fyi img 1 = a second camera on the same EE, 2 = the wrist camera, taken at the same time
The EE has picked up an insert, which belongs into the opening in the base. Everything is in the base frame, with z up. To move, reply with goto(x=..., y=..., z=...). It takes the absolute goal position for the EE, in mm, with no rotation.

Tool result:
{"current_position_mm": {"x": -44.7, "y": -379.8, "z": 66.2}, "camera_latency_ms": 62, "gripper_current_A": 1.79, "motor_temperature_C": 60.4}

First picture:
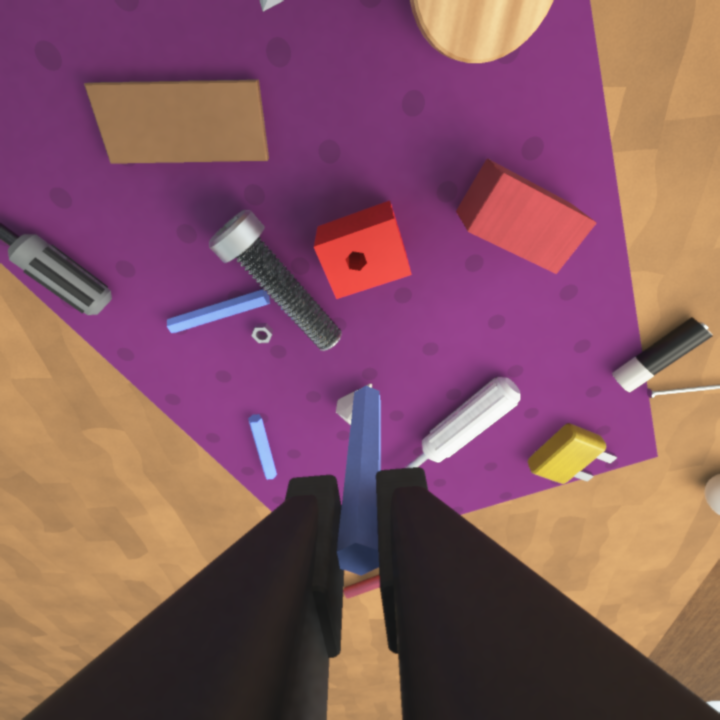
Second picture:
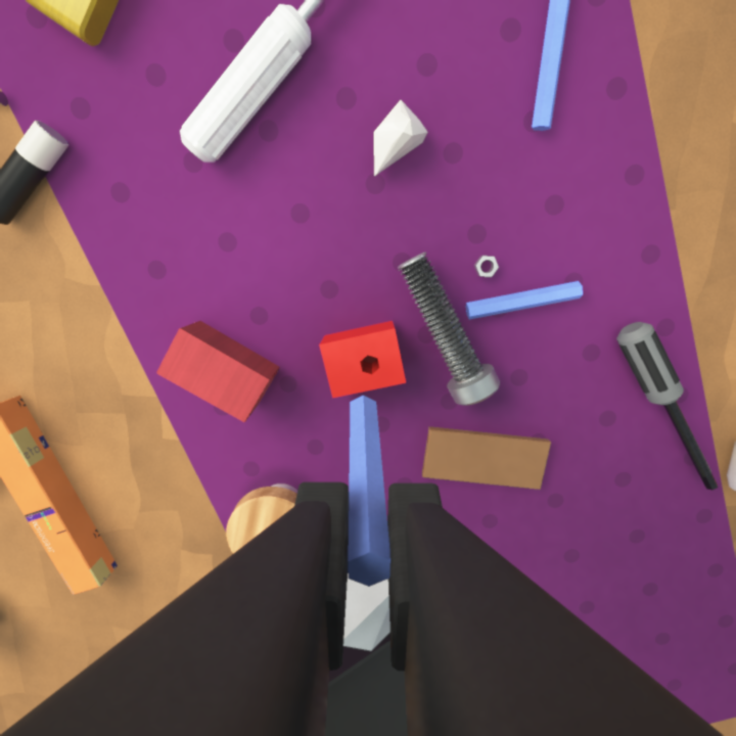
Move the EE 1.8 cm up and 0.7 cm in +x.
goto(x=-37.7, y=-379.8, z=84.2)
